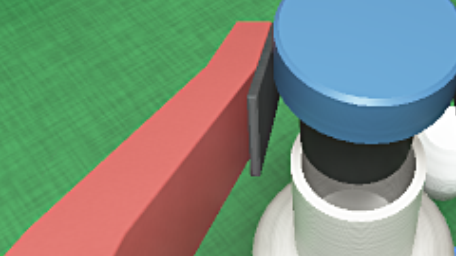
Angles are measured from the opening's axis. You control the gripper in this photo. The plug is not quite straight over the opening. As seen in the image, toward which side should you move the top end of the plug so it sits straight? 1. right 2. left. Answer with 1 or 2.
2
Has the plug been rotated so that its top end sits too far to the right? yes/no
yes
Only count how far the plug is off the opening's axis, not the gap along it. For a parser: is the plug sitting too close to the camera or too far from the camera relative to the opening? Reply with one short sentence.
It is too close to the camera.
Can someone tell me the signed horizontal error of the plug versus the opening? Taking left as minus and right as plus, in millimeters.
-1.1 mm
